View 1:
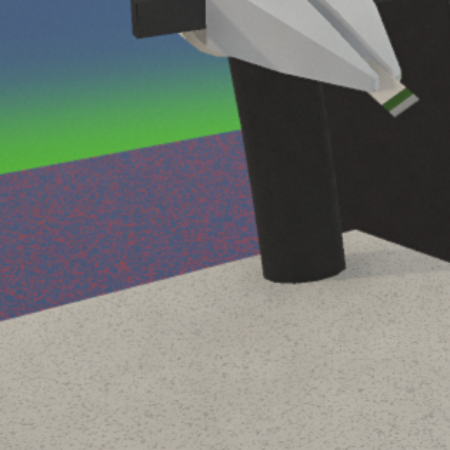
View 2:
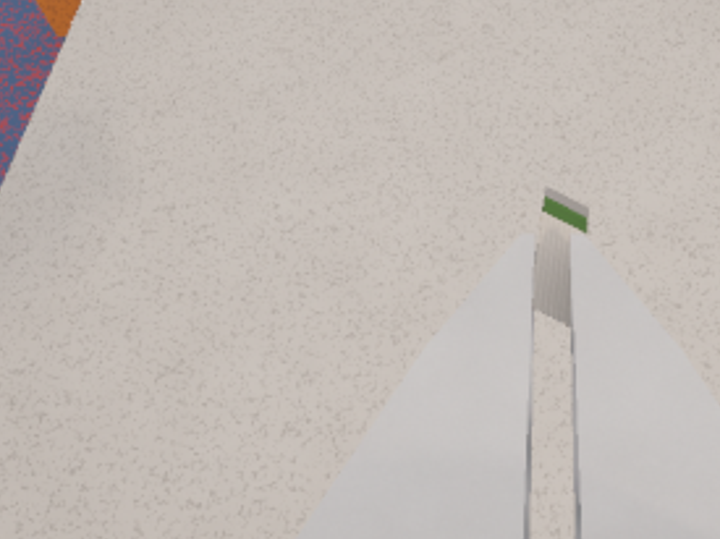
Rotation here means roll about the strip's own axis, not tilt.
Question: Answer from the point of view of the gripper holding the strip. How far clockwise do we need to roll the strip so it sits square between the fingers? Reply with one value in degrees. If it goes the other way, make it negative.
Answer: -30
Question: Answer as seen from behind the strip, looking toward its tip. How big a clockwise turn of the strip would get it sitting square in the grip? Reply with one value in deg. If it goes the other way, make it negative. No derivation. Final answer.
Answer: -30
